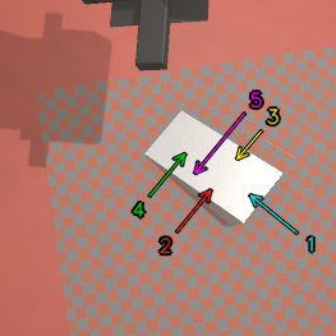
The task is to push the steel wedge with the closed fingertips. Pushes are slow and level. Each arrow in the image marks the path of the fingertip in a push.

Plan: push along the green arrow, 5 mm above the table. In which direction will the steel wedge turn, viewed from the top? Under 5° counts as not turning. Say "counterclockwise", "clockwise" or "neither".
clockwise
